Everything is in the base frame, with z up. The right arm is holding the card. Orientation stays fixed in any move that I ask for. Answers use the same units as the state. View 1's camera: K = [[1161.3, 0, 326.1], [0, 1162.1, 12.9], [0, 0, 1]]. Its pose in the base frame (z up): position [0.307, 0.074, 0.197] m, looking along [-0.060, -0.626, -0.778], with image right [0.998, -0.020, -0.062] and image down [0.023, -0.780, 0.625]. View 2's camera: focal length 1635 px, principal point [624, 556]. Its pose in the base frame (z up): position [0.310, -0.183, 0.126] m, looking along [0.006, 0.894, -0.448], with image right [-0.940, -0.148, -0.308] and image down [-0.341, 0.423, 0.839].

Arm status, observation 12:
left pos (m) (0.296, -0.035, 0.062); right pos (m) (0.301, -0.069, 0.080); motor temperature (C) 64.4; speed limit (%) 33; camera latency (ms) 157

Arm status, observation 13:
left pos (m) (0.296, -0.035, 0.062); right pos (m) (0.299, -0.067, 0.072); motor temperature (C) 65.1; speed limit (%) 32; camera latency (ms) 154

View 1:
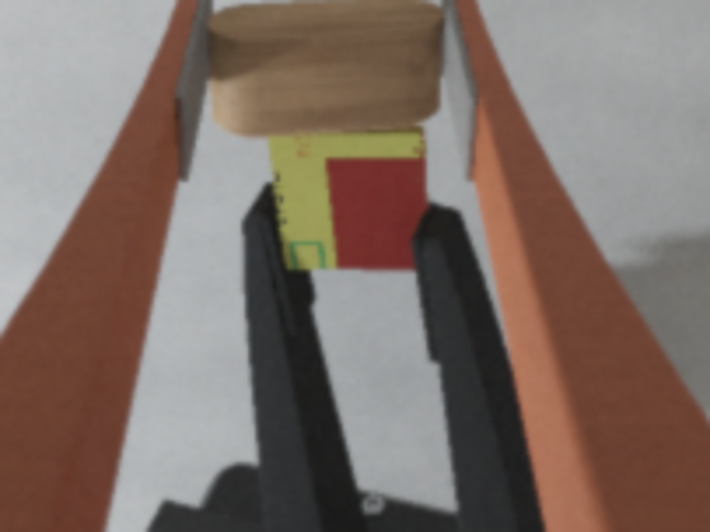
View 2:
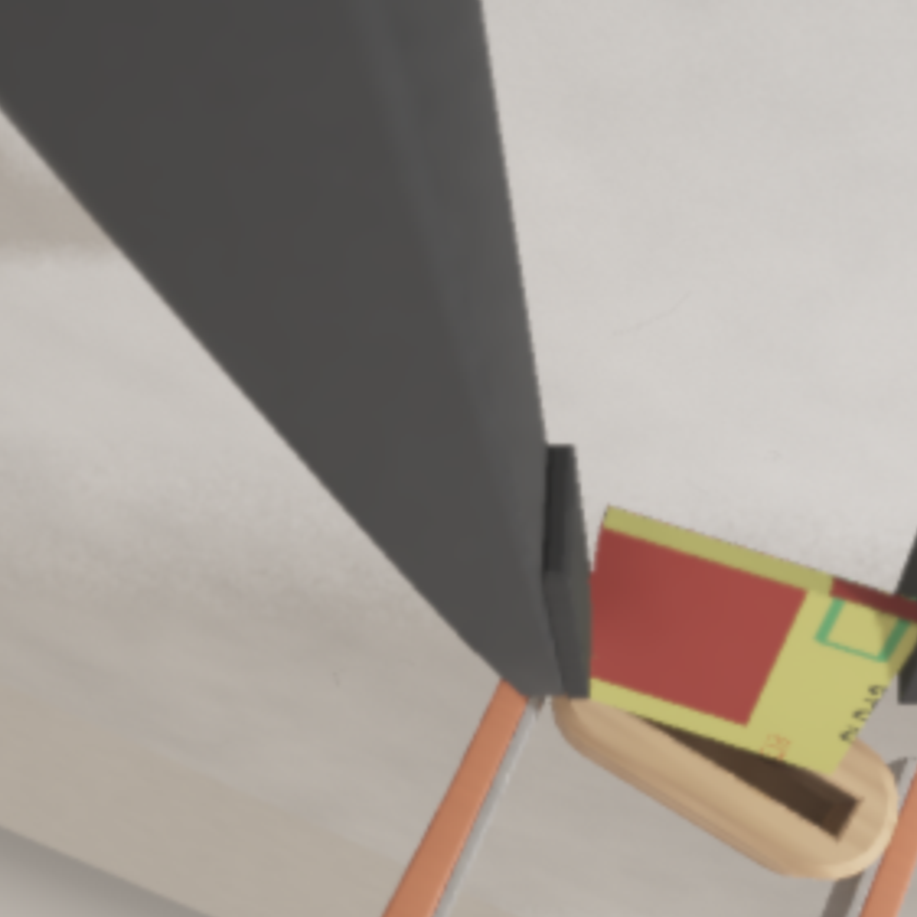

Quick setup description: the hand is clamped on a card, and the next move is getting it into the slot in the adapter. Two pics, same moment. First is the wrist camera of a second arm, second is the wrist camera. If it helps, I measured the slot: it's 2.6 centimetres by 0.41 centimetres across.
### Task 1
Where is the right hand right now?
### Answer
(0.299, -0.067, 0.072)
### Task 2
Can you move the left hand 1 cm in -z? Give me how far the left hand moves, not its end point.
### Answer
(0.000, 0.000, -0.010)
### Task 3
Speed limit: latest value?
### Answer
32%
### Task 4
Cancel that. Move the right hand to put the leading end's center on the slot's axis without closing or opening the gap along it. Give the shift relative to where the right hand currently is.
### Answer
(-0.002, 0.000, 0.001)
